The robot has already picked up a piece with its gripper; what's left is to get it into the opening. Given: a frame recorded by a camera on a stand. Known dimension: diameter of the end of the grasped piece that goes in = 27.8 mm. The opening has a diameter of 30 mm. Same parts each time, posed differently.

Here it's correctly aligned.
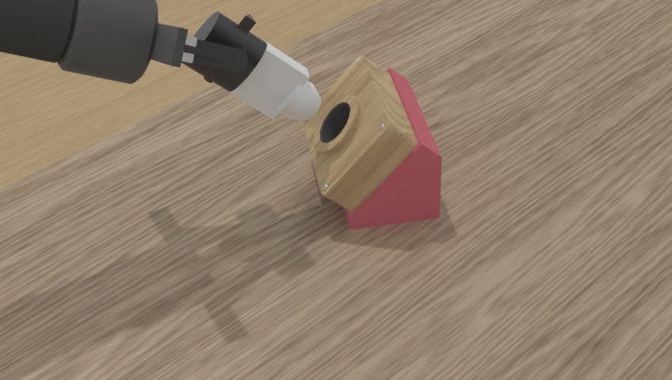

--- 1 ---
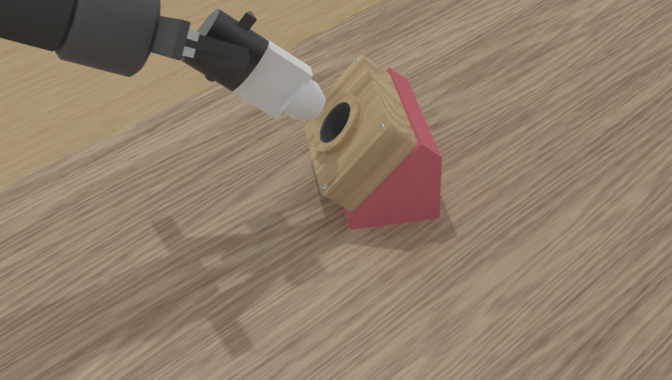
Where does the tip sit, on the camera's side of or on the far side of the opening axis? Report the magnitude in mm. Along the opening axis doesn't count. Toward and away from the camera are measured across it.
13 mm to the camera's side
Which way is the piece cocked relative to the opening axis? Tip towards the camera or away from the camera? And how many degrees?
3° towards

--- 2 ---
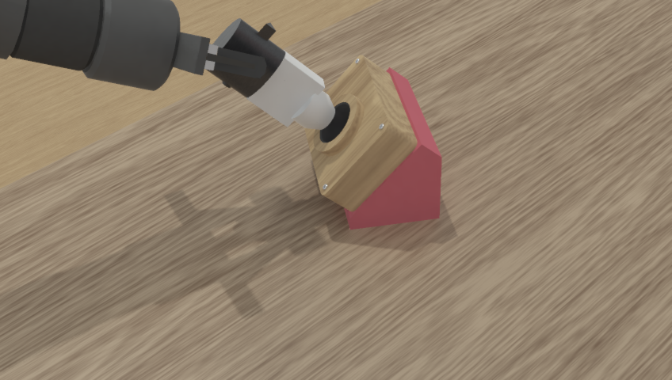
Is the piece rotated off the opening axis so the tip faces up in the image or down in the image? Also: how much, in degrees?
3° down
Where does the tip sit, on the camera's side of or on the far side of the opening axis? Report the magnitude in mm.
9 mm to the far side
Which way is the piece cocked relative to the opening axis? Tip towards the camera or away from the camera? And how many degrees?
2° towards

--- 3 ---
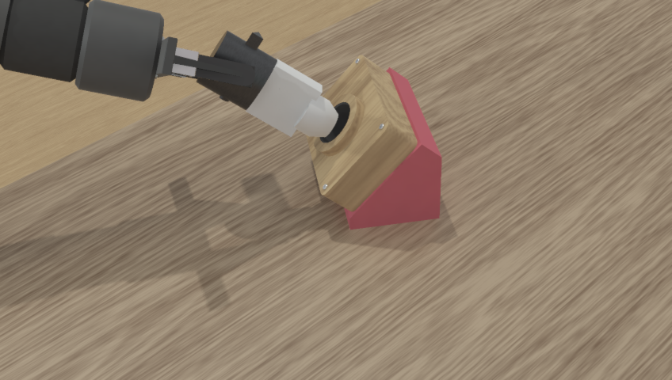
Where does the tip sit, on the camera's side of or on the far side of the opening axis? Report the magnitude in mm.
4 mm to the camera's side
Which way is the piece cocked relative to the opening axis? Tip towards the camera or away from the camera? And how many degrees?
13° towards

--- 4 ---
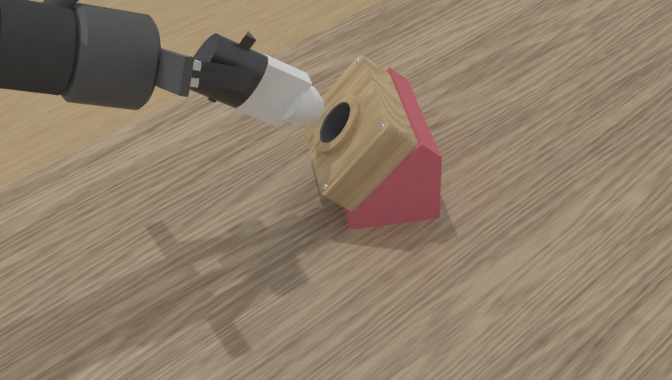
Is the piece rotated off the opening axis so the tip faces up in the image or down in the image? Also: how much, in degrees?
7° up
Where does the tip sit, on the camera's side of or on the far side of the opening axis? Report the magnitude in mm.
0 mm
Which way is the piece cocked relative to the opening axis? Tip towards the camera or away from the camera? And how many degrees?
8° away

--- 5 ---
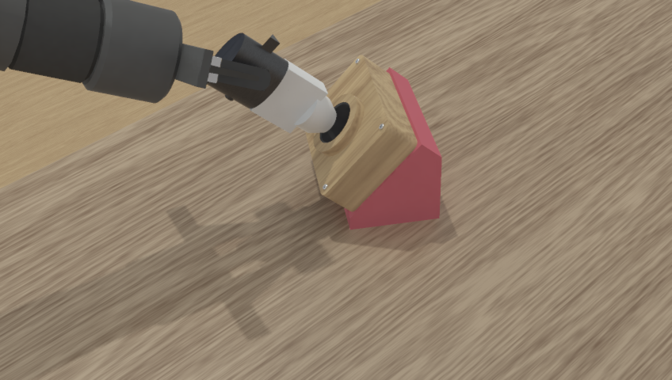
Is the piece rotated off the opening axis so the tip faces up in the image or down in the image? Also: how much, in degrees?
1° up
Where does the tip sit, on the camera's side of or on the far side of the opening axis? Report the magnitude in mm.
6 mm to the far side
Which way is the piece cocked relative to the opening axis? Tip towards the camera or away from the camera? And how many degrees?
8° away

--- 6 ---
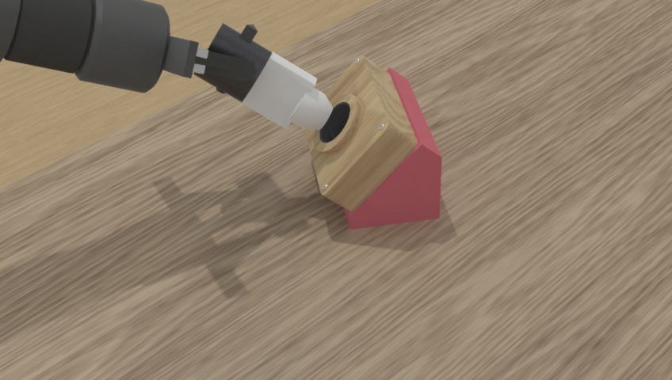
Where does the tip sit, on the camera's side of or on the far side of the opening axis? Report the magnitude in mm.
6 mm to the far side
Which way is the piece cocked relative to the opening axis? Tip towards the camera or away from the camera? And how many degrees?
18° towards

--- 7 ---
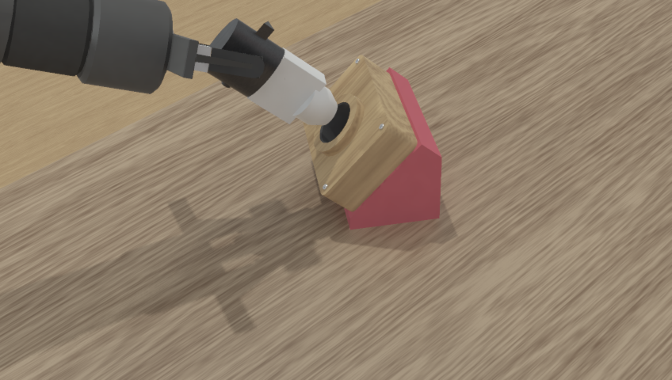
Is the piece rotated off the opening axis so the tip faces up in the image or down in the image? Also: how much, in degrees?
0°
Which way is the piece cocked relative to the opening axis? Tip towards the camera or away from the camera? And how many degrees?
0°
